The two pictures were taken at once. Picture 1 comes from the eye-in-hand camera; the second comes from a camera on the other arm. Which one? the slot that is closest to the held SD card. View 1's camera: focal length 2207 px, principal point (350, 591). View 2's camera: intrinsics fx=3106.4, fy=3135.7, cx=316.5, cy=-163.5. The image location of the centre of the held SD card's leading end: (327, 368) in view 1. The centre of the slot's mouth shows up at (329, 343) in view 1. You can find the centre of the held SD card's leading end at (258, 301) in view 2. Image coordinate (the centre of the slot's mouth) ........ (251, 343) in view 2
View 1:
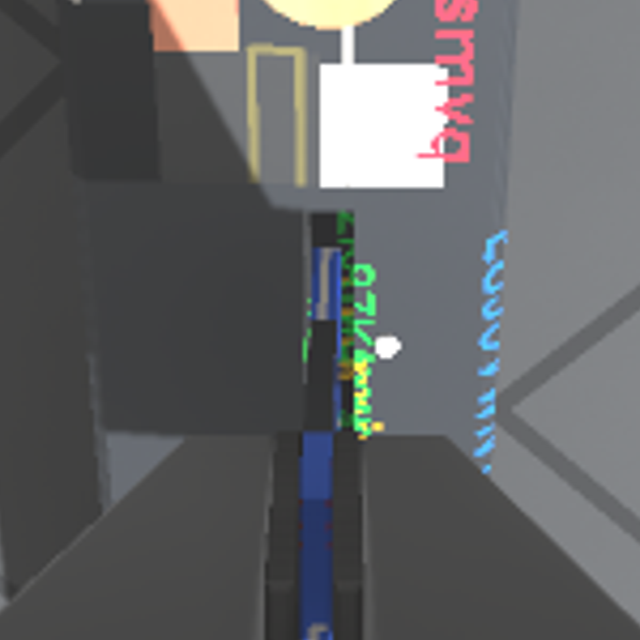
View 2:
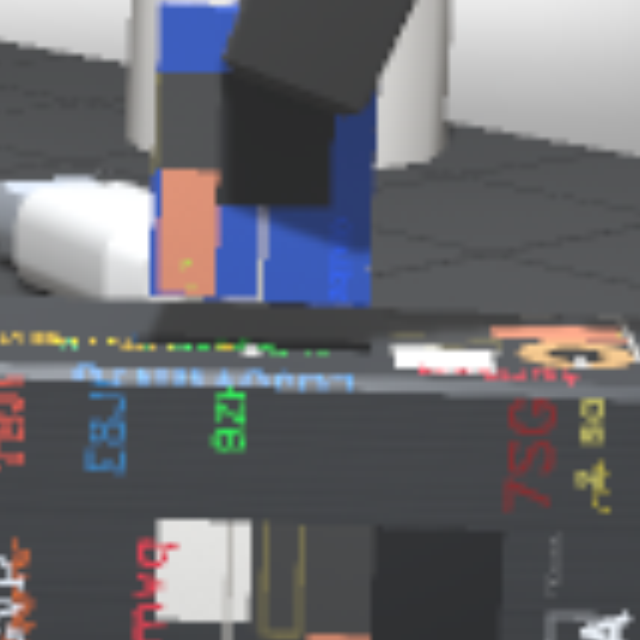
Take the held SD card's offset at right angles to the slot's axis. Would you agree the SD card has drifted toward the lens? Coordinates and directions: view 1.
Yes

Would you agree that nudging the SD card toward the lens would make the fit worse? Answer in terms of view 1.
Yes

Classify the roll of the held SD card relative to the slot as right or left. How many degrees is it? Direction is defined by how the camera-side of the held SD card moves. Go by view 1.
0 degrees
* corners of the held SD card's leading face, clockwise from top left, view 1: (314, 245), (340, 245), (340, 481), (315, 481)
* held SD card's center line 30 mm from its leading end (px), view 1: (316, 608)
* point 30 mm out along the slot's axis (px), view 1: (316, 573)
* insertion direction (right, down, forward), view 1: [0.02, -0.66, 0.75]
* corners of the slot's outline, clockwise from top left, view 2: (132, 334), (370, 343), (371, 352), (130, 343)
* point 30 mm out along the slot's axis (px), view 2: (262, 67)
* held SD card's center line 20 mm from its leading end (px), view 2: (266, 117)
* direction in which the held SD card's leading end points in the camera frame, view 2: [-0.04, 1.00, 0.07]
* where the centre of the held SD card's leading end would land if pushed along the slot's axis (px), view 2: (257, 343)
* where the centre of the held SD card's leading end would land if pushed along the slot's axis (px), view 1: (329, 336)

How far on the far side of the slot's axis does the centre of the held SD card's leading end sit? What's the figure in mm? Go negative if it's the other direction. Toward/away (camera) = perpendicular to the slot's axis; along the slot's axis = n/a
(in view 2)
0.0

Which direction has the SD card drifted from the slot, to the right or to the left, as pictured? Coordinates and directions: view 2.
It has drifted to the right.
